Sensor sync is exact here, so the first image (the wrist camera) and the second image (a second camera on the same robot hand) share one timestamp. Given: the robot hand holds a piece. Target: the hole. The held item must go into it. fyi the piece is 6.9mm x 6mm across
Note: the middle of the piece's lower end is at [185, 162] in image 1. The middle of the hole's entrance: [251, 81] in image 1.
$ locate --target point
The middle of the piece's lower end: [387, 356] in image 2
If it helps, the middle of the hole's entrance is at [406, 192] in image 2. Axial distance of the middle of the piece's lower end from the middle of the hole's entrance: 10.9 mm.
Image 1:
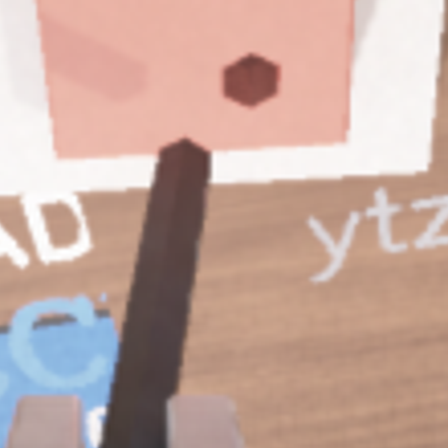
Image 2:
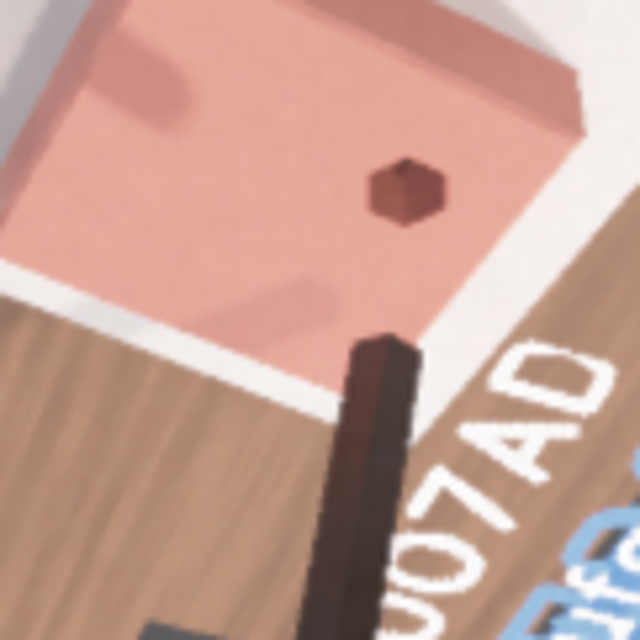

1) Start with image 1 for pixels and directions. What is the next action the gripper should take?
Tilt the piece's rear end 6° right and 6° away from the camera, pivoting on its tip. Twist it 4° counterclockwise, as seen from its rear end. Move the piece 8.0 mm right and 2.4 mm toward the camera. Then slide it straight in.
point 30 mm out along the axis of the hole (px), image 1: [266, 250]
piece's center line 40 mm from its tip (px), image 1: [145, 386]
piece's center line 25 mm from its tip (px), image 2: [344, 598]
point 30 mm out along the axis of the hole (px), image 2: [416, 456]
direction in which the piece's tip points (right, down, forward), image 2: [0.17, -0.78, 0.60]
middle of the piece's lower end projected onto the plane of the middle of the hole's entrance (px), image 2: [384, 268]
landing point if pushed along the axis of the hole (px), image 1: [182, 104]
